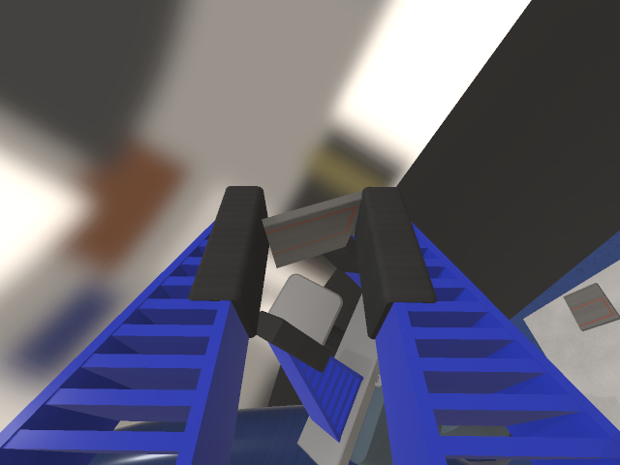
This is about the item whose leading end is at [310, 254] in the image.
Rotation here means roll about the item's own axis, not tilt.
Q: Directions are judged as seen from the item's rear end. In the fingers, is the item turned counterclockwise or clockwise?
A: counterclockwise
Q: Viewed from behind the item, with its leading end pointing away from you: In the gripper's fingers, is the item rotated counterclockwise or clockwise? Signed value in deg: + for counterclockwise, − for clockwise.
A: 20
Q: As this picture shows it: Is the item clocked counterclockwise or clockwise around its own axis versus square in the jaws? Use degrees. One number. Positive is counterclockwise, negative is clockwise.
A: 20
